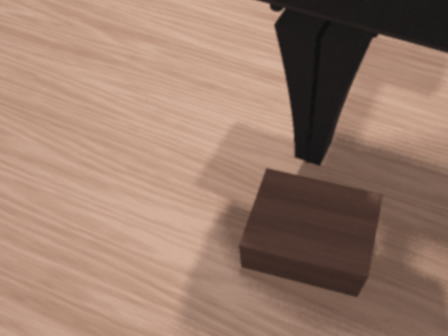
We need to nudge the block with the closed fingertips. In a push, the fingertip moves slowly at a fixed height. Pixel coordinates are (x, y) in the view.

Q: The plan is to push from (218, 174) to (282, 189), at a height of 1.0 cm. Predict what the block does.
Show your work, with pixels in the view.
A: In the view, it goes mostly right.
The center of mass is at (310, 231).
The push's line passes above the center of mass.
Pushing right, above the center of mass, turns it clockwise.
Answer: It slides, and turns clockwise by about 15° (seen from above).
